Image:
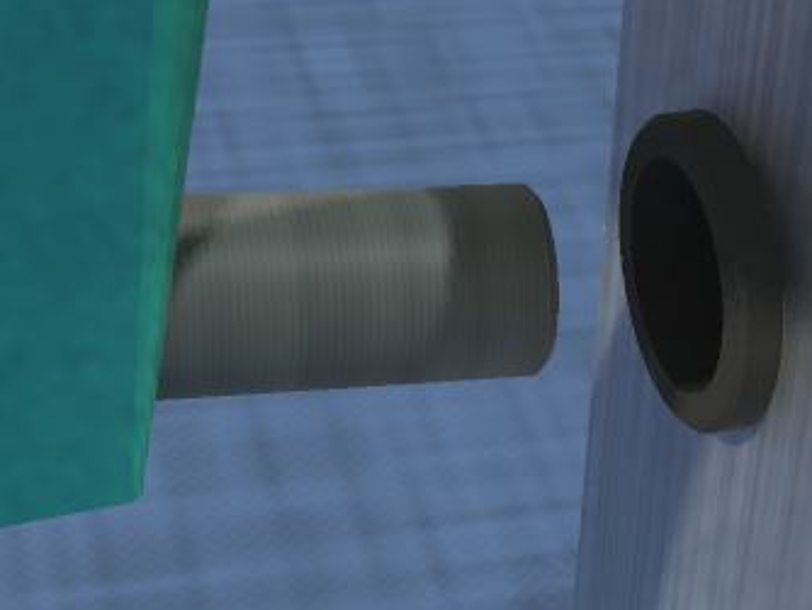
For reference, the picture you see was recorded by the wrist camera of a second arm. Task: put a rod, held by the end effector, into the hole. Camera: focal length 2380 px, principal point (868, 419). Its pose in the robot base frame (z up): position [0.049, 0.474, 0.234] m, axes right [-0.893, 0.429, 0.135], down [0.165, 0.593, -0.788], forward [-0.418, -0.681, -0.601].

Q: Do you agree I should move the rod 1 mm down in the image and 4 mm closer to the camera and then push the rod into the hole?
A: Not yet. Tilt the rod's back end 5° down in the image and 3° closer to the camera, pivoting on its tip. Then make that move, and push it straight in.
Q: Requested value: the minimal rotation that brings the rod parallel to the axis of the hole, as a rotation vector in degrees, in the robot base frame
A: [0, 2, 6]
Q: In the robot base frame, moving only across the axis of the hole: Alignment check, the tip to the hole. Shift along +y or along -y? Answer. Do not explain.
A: +y
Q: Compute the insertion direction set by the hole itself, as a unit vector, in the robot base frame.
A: [-1.00, 0.00, 0.00]
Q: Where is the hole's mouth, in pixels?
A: (675, 276)
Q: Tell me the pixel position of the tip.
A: (536, 279)
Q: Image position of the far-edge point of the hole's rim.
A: (634, 281)
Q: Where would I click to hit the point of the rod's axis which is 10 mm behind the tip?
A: (353, 288)
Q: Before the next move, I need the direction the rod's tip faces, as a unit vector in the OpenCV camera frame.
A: [0.93, -0.07, 0.37]
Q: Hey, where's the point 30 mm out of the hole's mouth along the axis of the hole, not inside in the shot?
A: (113, 361)
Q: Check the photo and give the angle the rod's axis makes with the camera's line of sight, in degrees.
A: 76
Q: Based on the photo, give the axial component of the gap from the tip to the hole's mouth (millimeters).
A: 7
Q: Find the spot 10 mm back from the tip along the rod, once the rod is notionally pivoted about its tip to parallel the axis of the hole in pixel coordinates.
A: (358, 305)
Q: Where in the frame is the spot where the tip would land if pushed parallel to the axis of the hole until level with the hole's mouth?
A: (649, 262)
